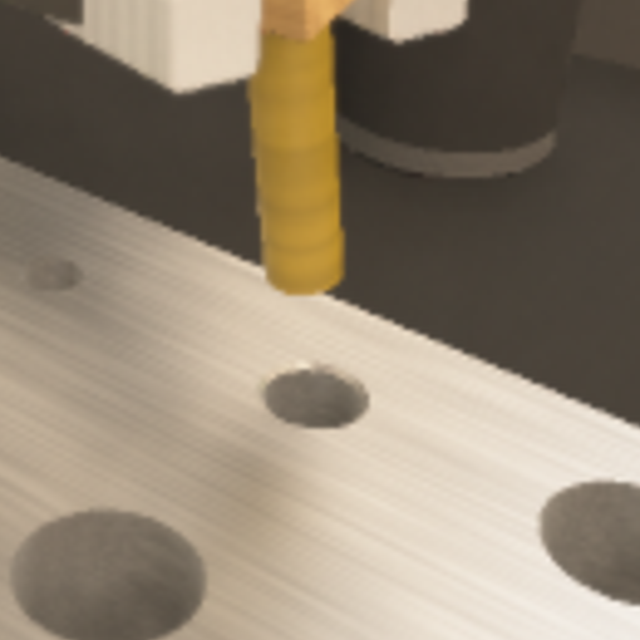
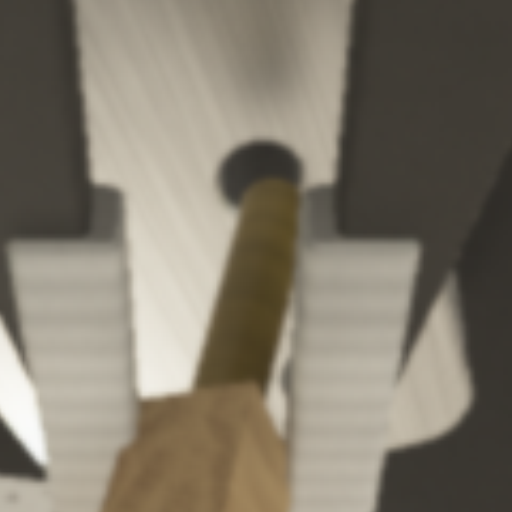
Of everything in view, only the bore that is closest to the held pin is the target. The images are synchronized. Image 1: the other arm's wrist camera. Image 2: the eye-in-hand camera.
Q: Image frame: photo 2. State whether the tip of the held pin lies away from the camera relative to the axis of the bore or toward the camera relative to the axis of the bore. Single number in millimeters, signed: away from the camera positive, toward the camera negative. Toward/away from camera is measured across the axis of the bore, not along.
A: -5

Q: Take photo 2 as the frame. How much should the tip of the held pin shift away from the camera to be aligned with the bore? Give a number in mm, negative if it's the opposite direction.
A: 5

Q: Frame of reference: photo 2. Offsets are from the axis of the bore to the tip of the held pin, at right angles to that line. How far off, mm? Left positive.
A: -2 mm

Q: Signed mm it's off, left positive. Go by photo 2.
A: -2 mm

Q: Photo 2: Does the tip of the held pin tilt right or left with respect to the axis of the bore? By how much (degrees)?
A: Right, 12°

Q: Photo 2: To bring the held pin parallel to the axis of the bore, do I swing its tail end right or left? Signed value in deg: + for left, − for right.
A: -12
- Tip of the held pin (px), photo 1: [303, 270]
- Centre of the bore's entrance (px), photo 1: [313, 394]
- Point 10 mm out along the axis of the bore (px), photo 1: [324, 307]
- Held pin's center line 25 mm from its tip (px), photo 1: [288, 45]
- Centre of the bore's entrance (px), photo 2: [261, 182]
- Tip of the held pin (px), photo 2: [276, 210]
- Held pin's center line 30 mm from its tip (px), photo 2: [218, 432]
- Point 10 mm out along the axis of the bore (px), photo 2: [262, 245]
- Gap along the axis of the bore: 11 mm
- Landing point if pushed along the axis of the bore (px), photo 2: [273, 142]
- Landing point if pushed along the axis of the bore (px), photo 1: [292, 364]

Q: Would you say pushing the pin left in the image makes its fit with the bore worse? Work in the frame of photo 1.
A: Yes

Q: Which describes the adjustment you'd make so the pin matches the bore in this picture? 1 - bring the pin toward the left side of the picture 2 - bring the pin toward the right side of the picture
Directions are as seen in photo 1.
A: 2
